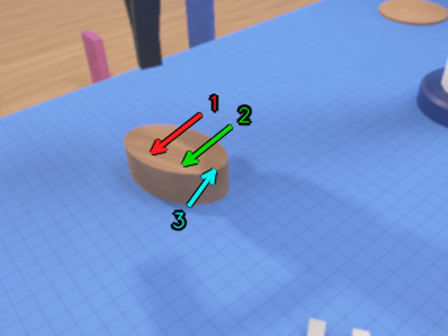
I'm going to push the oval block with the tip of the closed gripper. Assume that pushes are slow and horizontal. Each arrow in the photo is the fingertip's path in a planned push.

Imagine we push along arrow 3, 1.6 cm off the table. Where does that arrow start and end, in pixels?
From [189, 205] to [213, 171]

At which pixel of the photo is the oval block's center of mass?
[176, 162]

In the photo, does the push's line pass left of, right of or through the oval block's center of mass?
Right of it

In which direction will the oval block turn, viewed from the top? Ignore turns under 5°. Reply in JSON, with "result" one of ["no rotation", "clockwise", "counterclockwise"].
{"result": "counterclockwise"}
